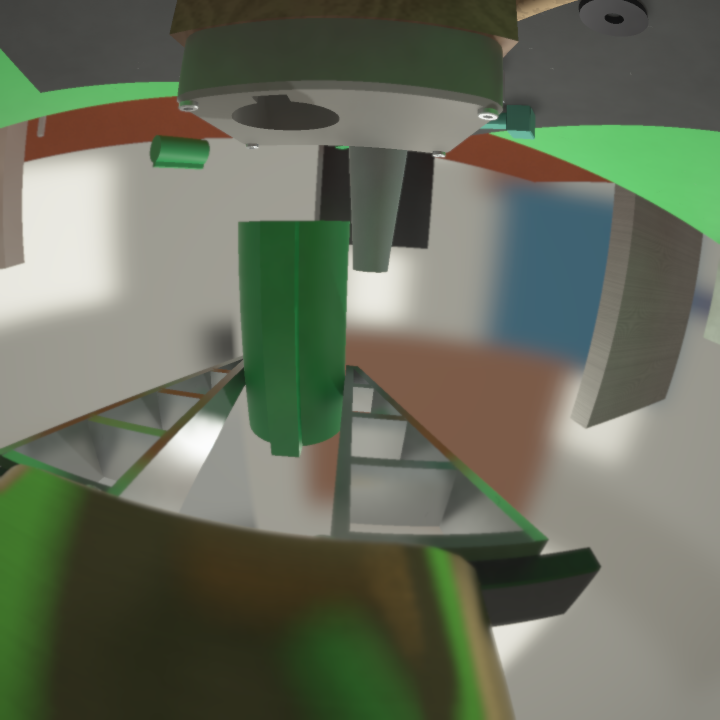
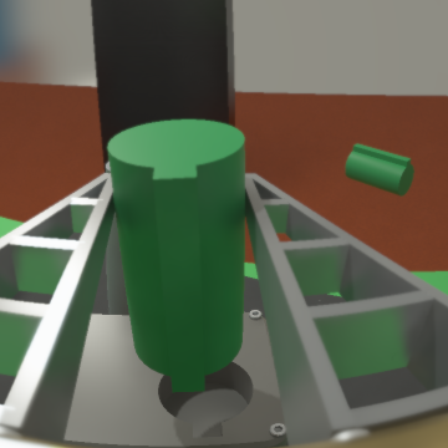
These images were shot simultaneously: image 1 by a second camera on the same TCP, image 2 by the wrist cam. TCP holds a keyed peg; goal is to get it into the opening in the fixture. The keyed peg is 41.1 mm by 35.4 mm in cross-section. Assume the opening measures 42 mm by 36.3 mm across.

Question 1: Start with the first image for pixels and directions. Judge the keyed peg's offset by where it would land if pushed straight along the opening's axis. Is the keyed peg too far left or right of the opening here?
right
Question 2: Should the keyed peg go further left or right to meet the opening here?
left
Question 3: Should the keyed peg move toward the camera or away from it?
away
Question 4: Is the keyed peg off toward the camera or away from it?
toward
